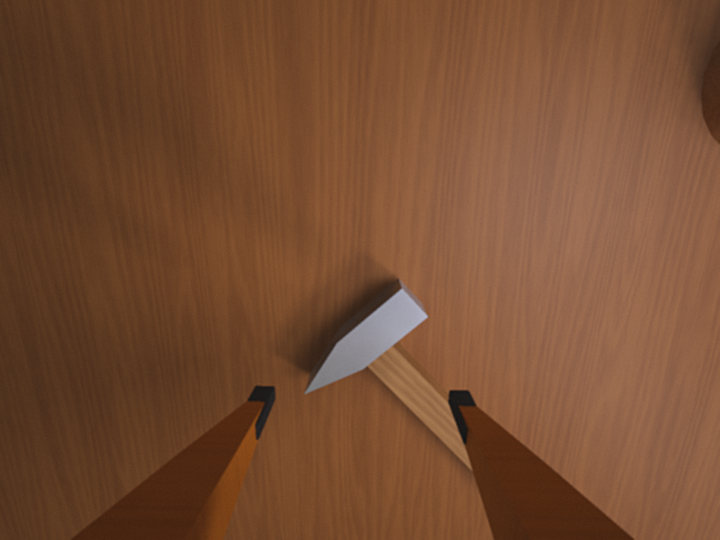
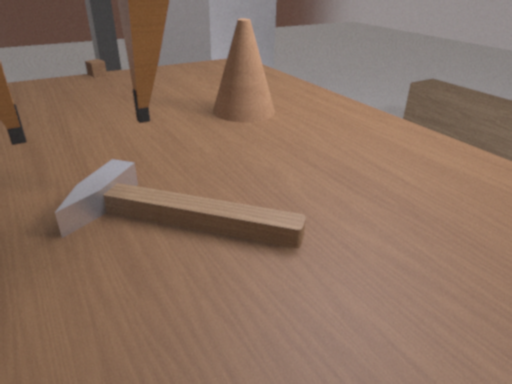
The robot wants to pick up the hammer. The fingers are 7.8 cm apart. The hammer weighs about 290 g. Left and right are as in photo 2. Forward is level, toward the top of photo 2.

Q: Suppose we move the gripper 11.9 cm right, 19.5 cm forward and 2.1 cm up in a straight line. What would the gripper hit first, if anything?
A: Nothing
